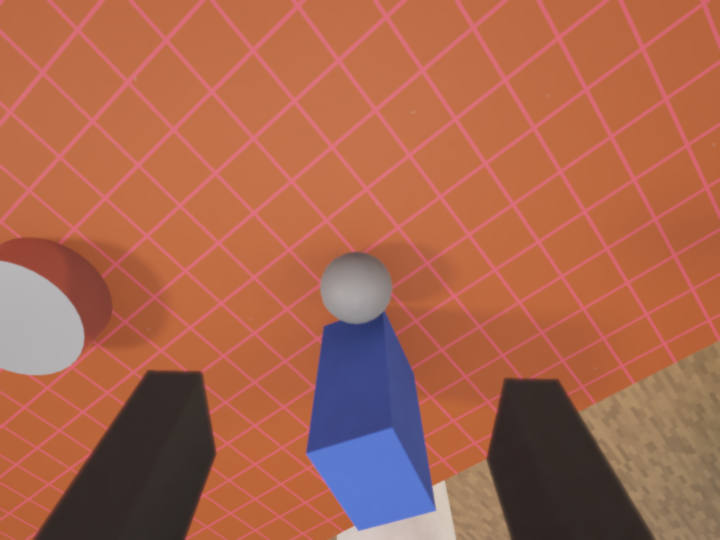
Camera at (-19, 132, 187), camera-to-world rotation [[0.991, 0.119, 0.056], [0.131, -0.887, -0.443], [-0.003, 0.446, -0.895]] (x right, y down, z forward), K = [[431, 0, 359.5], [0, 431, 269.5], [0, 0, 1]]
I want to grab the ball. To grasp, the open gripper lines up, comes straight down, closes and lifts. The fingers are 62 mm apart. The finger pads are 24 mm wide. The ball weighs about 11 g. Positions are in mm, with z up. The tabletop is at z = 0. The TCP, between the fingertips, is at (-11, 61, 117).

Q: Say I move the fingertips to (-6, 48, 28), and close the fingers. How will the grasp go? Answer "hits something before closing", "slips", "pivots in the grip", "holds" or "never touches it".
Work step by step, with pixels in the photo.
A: Open fingertips: (290, 280) and (438, 283)
Their height above the table: 28 mm
Way in: clear.
The fingers overlap it by 5 mm from their tips.
They meet a corner or a slope.
That's too steep for friction to hold.
Answer: slips

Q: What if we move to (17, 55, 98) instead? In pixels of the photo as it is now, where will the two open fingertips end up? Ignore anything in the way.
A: (339, 388) and (569, 393)

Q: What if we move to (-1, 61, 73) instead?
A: (287, 312) and (487, 316)
